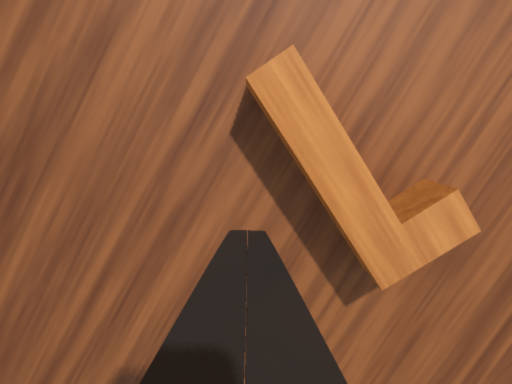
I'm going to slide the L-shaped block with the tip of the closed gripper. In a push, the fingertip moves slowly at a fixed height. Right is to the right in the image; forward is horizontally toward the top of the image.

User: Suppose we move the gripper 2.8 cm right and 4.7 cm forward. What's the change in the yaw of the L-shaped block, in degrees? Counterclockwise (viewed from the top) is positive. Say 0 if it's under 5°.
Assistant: -24

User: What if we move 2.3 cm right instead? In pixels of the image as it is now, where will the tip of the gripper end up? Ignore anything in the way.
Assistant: [303, 232]

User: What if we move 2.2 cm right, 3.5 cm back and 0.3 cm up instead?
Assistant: [299, 314]

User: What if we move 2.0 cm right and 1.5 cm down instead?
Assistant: [291, 223]
